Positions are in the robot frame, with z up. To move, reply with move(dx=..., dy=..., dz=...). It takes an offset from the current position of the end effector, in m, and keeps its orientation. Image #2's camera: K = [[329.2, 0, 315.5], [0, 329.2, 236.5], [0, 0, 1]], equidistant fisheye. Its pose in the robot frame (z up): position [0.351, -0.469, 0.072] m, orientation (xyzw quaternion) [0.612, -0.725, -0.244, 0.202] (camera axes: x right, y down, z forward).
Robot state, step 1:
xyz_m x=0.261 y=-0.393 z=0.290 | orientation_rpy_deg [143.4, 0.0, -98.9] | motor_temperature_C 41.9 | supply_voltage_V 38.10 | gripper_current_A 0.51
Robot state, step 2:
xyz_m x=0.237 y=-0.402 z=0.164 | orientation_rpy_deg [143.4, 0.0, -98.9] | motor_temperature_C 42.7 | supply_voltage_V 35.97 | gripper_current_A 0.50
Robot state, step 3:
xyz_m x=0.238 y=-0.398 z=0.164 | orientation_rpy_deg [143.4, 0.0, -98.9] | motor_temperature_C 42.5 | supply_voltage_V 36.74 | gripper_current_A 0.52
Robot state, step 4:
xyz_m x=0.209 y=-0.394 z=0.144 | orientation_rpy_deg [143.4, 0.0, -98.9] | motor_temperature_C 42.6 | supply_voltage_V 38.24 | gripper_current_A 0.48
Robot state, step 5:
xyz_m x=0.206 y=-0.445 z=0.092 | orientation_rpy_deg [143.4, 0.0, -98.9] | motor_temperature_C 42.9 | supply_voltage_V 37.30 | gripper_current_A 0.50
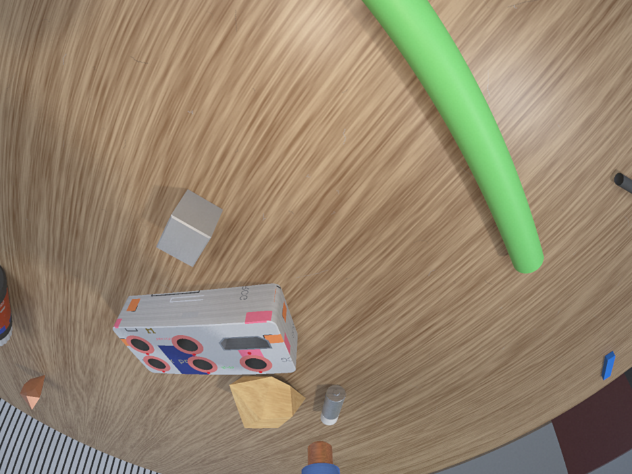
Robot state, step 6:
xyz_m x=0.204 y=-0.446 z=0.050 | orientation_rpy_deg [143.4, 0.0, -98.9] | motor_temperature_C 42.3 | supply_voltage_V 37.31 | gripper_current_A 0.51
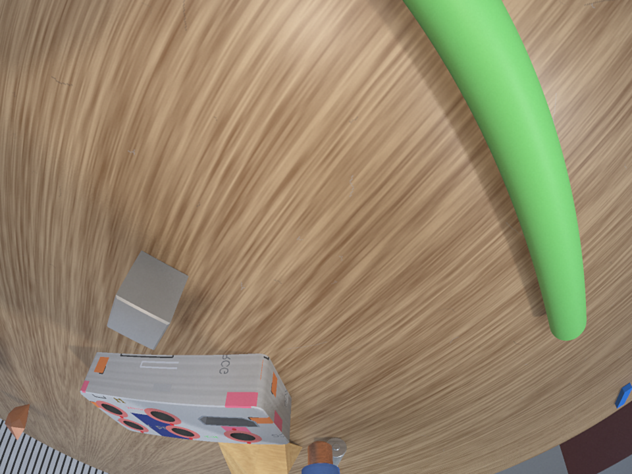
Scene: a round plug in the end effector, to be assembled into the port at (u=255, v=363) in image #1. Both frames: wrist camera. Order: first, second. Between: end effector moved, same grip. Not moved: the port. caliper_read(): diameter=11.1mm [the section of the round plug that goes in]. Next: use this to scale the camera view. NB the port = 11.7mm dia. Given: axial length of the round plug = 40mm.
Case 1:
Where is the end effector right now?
x=0.204 y=-0.446 z=0.050
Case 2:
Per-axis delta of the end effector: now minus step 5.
x=-0.002 y=-0.001 z=-0.042
